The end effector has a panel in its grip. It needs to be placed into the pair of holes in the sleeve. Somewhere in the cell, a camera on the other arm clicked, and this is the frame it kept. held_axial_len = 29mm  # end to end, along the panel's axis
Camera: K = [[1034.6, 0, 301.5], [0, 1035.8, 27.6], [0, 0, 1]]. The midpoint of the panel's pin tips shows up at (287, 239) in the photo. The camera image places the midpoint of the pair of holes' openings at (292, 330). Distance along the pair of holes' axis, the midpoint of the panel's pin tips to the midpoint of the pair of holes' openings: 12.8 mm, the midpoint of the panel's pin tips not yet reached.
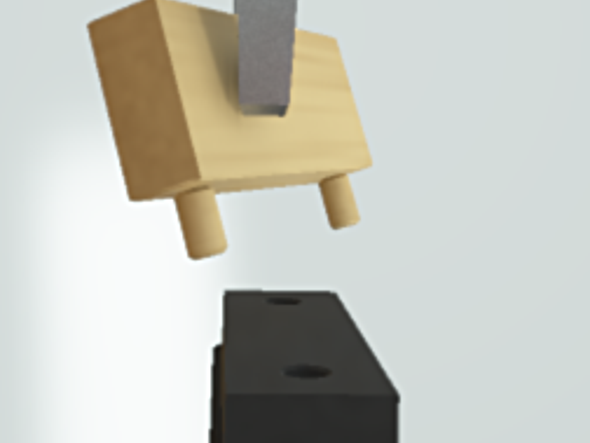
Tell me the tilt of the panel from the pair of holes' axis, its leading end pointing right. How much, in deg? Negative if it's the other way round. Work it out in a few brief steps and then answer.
Leading end at (287, 239)
20 mm back along its center line: (248, 95)
If it were straight, that would be at (292, 88)
The difference has a component of 44.1 px left
At about 7.41 px/mm, that's 44.1 / 7.41 = 6.0 mm
Its rear end leans asin(6.0 / 20) = 17° that way, so its leading end points right
Final answer: 17
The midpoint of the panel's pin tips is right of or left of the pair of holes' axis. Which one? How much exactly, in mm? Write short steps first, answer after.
Leading end at (287, 239), pair of holes at (292, 330)
Gap along the axis ≈ 12.8 mm
Pushed straight in, it lands at (284, 339)
Its miss has a component of 8.1 px left
Scale that way ≈ 7.48 px/mm
Offset = 8.1 / 7.48 = 1.1 mm
Final answer: 1.1 mm left
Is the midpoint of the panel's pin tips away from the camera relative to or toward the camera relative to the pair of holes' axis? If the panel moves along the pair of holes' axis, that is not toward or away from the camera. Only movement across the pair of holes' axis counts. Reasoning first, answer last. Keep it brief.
Leading end at (287, 239), pair of holes at (292, 330)
Gap along the axis ≈ 12.8 mm
Pushed straight in, it lands at (284, 339)
Its miss has a component of 8.3 px toward the camera
Scale that way ≈ 1.66 px/mm
Offset = 8.3 / 1.66 = 5.0 mm
Final answer: toward
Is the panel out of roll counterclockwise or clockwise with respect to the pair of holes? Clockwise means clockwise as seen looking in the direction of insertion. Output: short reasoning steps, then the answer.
Across its leading end, its midline runs from (272, 244) to (302, 235)
Matched to the pair of holes, that would run from (270, 244) to (304, 235)
So it's rolled about 28° clockwise
Final answer: clockwise
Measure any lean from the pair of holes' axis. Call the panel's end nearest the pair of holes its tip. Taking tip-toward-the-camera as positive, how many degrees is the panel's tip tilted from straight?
9 degrees
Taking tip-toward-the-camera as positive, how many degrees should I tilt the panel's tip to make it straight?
-9 degrees
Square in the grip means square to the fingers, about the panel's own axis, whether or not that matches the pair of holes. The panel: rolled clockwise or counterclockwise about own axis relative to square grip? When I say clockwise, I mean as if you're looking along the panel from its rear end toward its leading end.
clockwise
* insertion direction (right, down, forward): [-0.03, 1.00, -0.07]
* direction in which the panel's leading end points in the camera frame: [0.27, 0.94, -0.22]
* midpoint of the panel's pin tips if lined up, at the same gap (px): (295, 235)
